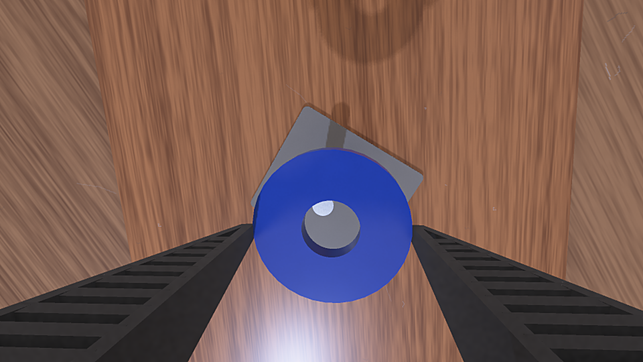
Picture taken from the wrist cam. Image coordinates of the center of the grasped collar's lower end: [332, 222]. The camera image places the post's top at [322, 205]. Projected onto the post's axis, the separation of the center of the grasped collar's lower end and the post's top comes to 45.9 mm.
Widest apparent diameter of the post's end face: 21 px
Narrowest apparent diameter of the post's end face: 20 px
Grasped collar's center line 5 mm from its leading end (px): [331, 226]
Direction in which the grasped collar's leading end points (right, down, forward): [0.10, -0.19, 0.98]
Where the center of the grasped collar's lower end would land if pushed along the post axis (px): [335, 194]
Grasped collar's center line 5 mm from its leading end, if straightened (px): [331, 226]
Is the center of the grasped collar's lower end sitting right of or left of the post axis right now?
Right
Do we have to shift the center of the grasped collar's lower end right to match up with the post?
No
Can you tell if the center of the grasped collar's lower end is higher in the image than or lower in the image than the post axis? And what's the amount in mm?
Higher, 6.0 mm
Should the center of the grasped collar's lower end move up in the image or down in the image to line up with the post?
Down
